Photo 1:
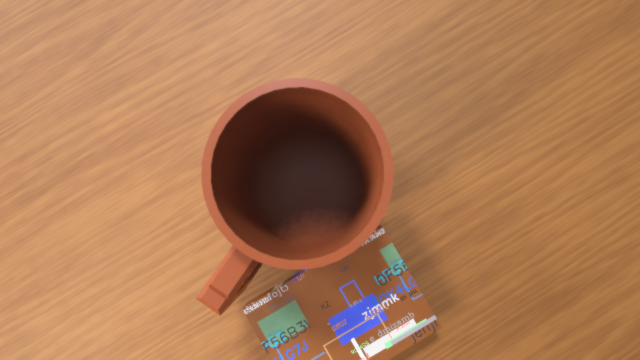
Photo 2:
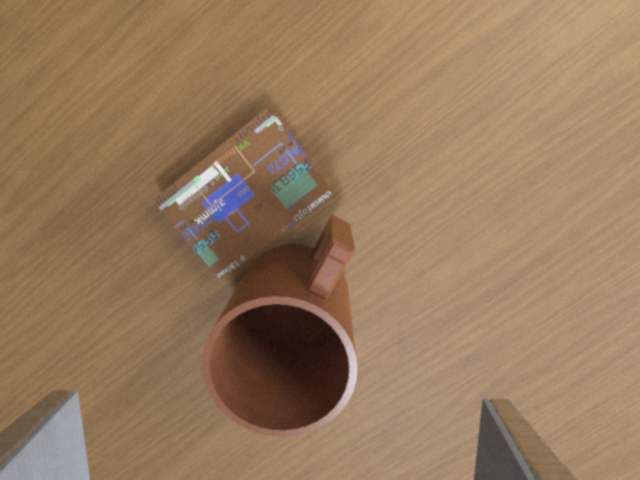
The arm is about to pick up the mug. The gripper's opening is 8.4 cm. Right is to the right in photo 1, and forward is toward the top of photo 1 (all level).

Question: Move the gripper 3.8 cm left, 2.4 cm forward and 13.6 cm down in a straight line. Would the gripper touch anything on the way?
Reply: Yes
